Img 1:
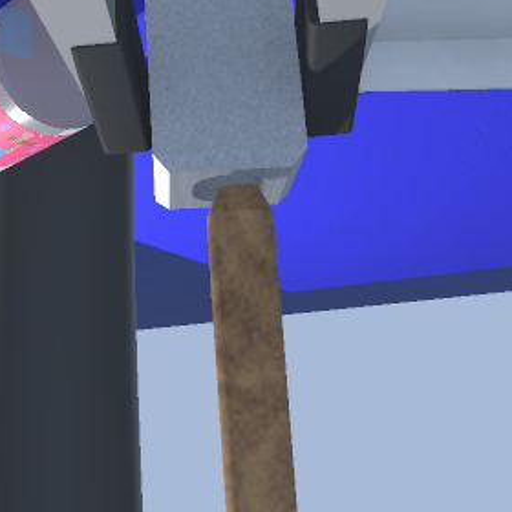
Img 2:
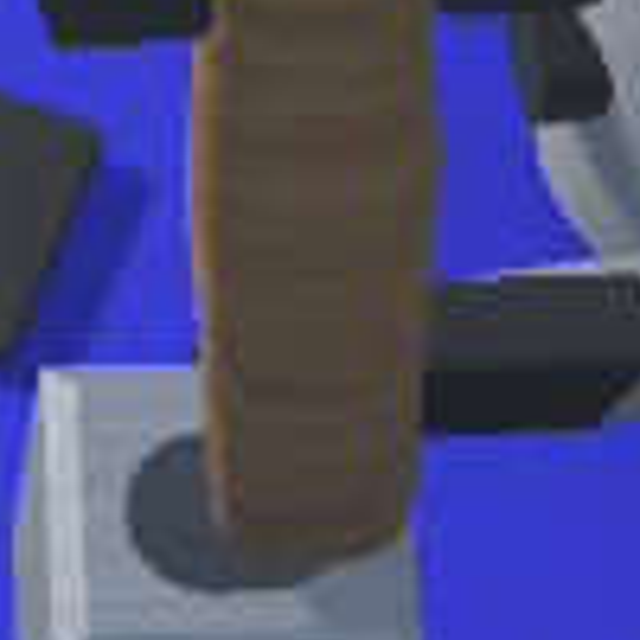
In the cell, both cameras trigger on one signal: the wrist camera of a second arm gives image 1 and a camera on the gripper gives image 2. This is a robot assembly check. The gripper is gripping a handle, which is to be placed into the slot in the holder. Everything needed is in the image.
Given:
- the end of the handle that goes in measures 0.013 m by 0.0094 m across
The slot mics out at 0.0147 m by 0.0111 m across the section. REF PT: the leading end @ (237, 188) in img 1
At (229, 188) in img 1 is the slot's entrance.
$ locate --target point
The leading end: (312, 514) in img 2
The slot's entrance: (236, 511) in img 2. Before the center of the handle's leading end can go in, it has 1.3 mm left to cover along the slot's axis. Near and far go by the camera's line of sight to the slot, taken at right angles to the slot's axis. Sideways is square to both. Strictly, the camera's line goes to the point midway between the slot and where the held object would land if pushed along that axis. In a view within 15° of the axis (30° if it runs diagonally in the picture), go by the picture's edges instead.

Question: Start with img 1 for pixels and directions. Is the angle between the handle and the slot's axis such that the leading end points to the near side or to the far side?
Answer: Near side

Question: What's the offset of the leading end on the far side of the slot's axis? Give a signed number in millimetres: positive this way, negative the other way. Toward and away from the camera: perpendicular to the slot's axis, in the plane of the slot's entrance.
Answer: -4.7

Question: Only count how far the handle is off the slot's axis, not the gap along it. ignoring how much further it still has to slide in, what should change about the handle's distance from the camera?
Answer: make it farther
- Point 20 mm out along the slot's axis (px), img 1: (240, 324)
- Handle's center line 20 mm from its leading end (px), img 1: (247, 329)
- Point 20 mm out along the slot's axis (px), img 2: (273, 403)
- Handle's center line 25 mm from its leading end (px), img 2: (312, 380)
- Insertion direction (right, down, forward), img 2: [-0.08, 0.44, 0.89]
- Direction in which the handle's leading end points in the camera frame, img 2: [0.05, 0.43, 0.90]
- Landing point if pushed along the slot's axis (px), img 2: (309, 521)
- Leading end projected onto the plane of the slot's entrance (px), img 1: (237, 179)

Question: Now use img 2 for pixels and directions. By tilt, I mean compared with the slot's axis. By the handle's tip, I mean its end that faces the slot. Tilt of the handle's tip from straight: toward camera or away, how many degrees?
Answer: Away, 3°
